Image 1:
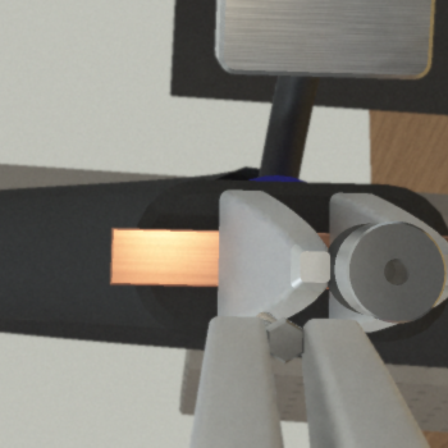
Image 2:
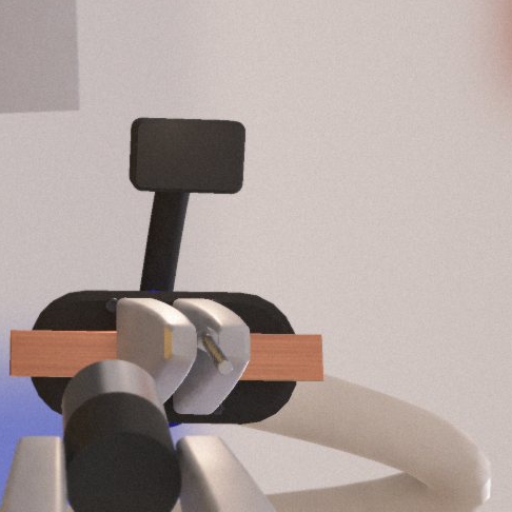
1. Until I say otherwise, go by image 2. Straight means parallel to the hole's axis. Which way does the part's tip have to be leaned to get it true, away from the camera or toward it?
Away

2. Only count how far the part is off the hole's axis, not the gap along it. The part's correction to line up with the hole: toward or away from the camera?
Toward

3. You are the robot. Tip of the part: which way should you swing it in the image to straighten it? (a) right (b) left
b

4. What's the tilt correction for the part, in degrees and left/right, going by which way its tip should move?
3° left

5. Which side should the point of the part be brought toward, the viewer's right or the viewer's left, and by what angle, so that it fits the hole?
The viewer's left, 3°

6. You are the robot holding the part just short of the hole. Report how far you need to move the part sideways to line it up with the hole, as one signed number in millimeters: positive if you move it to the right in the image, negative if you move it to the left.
-21.6 mm

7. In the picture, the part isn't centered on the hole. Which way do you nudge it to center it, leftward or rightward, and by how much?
Leftward, 21.6 mm

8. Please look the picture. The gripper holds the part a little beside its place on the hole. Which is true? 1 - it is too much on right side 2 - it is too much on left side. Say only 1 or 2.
1
